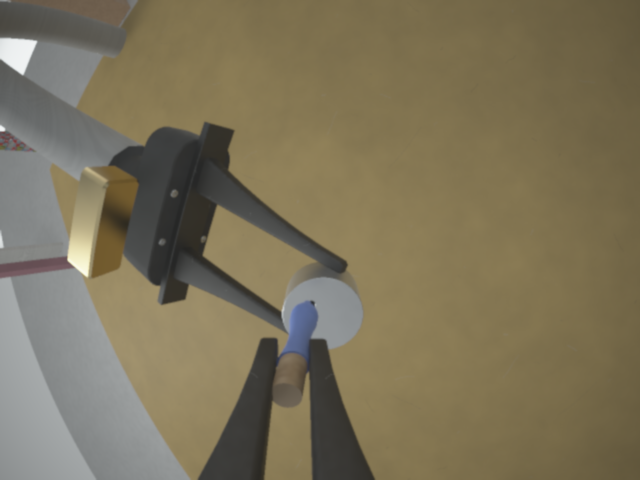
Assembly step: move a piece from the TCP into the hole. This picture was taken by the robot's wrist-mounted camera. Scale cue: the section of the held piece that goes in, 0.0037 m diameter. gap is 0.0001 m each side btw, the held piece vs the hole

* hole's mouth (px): (311, 304)
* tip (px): (307, 304)
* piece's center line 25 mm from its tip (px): (300, 333)
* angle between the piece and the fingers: 6°
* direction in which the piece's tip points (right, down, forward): [0.07, -0.26, 0.96]
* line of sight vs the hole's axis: 25°
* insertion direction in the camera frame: [-0.01, -0.25, 0.97]
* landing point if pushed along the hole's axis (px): (308, 287)
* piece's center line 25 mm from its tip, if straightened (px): (305, 333)
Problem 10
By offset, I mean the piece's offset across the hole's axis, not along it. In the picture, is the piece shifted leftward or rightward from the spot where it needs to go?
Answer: It's shifted leftward.
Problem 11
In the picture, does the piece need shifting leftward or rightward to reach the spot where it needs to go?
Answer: It needs shifting rightward.
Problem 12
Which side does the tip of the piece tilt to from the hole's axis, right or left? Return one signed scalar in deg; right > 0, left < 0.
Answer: +4
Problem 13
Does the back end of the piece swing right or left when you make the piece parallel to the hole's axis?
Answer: right
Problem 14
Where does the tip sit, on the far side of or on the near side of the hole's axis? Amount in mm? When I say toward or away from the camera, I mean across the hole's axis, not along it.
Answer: 8.8 mm to the near side
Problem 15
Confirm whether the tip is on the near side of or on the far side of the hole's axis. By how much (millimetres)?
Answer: 8.8 mm to the near side
